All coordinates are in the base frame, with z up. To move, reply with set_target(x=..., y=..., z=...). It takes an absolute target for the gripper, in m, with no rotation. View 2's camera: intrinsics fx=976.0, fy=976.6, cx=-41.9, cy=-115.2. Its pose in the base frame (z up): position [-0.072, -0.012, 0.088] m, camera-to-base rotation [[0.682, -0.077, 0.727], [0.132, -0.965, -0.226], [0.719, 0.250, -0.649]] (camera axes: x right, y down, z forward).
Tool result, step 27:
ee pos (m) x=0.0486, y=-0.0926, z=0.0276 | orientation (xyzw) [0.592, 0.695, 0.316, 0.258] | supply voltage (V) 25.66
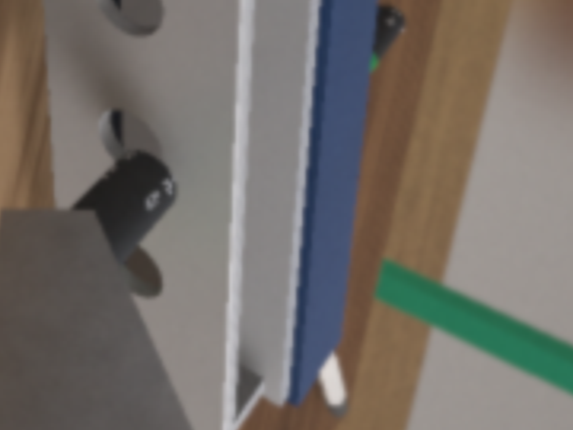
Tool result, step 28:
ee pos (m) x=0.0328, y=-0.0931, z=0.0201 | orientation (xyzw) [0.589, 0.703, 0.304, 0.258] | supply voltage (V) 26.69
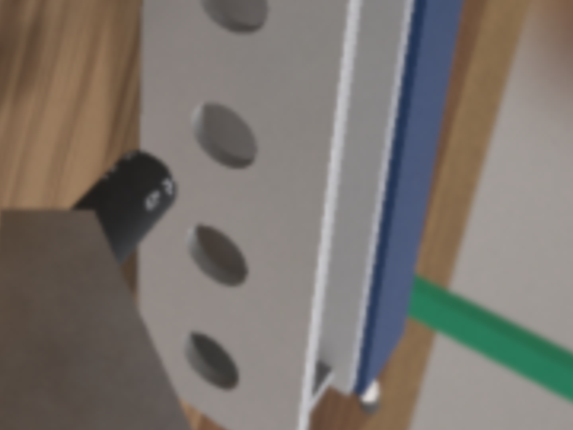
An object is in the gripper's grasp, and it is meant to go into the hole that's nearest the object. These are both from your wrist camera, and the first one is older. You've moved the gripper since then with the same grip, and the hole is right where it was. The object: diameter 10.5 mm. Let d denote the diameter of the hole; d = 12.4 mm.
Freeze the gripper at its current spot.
set_target(x=0.0328, y=-0.0931, z=0.0201)
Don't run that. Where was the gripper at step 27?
x=0.0486, y=-0.0926, z=0.0276
